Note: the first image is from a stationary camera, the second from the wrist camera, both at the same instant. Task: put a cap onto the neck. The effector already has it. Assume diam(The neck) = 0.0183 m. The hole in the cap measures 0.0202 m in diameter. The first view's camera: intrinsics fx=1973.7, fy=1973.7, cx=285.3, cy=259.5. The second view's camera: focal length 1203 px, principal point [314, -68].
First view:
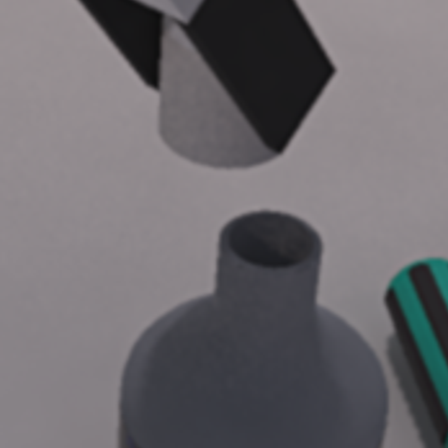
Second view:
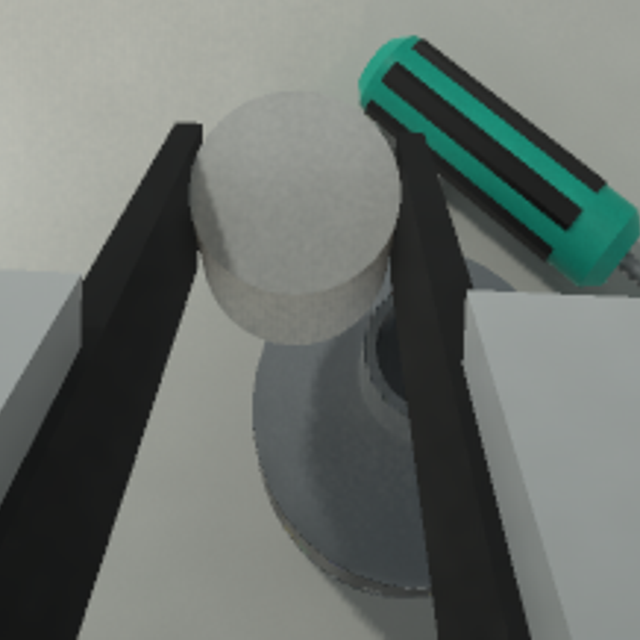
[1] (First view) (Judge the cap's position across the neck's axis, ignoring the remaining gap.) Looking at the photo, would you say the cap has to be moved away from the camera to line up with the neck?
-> No

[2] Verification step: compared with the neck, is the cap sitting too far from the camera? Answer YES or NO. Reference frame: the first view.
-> YES

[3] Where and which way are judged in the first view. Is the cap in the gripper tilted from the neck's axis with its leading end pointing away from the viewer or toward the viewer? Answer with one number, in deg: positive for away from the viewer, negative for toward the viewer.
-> 0.0

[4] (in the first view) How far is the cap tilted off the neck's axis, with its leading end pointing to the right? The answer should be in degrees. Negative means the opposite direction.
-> 0.0
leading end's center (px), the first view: [224, 130]
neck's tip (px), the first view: [270, 241]
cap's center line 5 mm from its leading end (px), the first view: [226, 107]
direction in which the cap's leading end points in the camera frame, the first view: [-0.09, 0.78, 0.62]
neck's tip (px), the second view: [433, 349]
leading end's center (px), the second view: [295, 250]
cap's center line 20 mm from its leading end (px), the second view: [295, 195]
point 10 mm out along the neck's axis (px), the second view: [440, 330]
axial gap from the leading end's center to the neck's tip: 10 mm
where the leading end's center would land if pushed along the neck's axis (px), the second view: [296, 272]
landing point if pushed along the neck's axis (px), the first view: [221, 174]
